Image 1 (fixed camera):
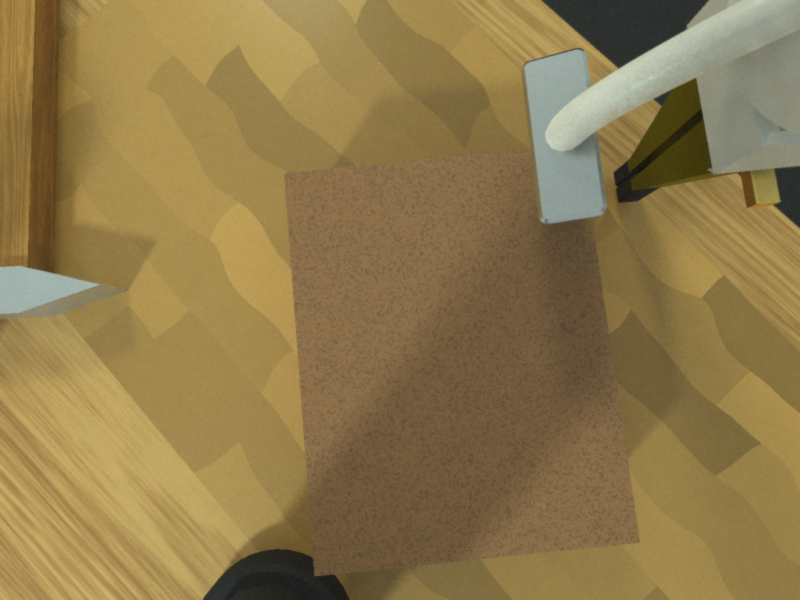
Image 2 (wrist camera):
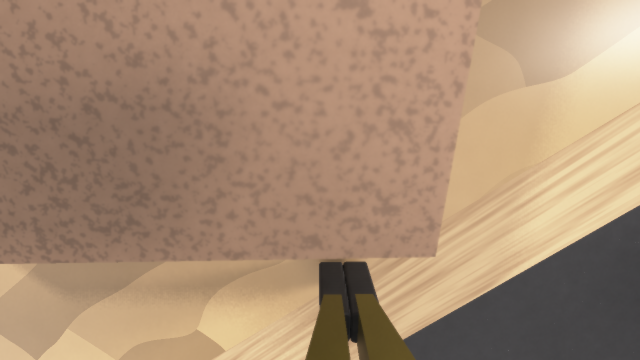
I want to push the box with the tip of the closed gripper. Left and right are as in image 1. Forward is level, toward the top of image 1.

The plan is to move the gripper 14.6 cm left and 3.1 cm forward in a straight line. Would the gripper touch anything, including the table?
Yes
